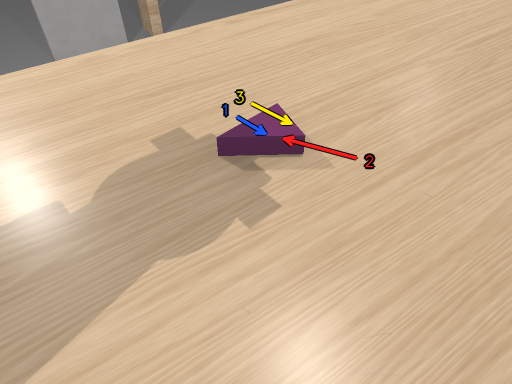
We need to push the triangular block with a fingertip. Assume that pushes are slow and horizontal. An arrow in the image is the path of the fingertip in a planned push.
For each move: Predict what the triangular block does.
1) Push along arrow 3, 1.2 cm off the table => It slides, and turns clockwise by about 55° (seen from above).
